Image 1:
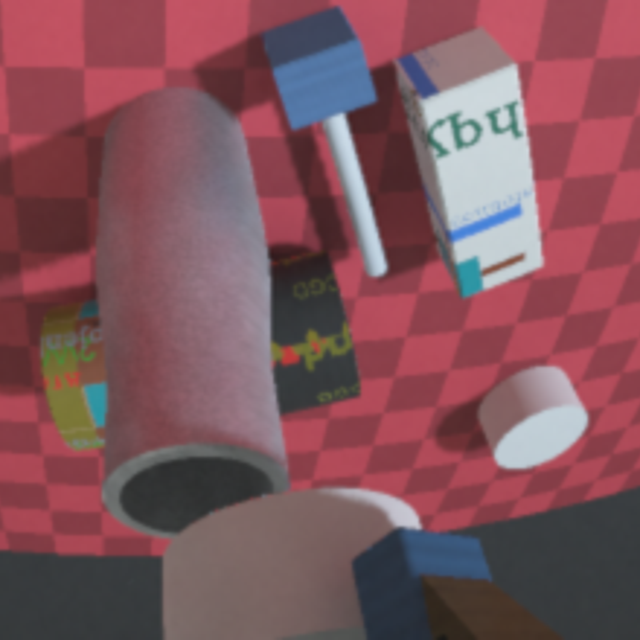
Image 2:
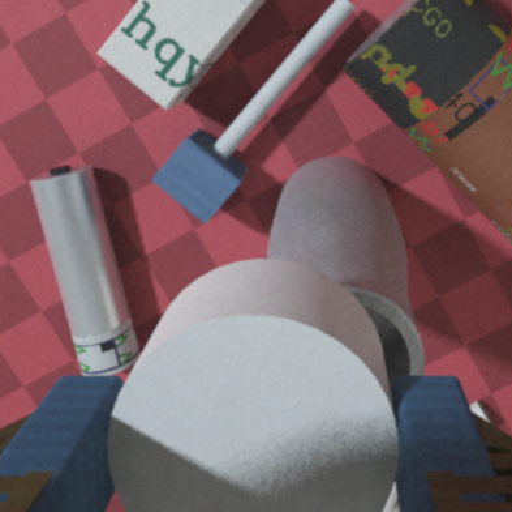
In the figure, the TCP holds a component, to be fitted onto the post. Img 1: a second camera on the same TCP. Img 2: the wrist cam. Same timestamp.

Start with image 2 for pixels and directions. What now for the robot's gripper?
Shift the component 9.5 mm right and 5.1 mm to the far side. Then guide it straight on.
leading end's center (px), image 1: (292, 553)
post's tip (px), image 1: (196, 498)
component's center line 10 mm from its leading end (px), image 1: (304, 631)
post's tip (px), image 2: (342, 367)
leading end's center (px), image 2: (267, 370)
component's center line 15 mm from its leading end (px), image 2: (254, 447)
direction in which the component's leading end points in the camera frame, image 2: [0.00, -0.16, 0.99]
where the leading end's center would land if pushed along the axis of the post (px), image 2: (274, 328)
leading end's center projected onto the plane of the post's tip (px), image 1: (279, 471)
